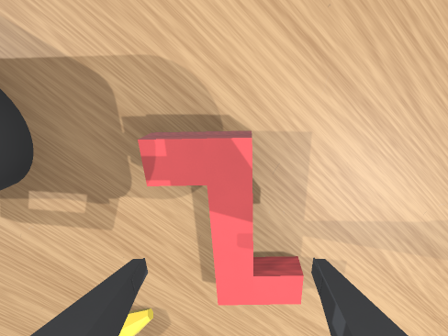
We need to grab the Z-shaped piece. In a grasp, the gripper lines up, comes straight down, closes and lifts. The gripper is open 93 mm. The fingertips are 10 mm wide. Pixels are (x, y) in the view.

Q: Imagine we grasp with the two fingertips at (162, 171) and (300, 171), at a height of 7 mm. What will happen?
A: A finger hits the Z-shaped piece on the way in.
